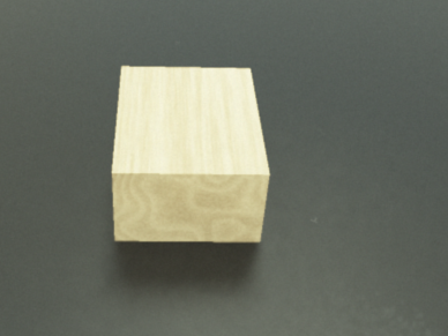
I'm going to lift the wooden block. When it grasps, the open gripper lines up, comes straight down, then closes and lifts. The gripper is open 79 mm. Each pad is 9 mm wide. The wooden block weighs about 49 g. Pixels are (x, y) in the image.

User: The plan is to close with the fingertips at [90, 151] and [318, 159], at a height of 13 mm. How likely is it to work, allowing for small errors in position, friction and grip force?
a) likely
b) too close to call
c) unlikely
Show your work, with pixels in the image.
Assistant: Way in: clear.
The fingers overlap it by 16 mm from their tips.
Width at the pads: 47 mm
Once gripped, the pads press on it head-on.
Weight: about 49 g
Center of mass: [186, 149], 2 mm horizontally from the middle of where it's gripped
The pads can hold that.
Answer: a
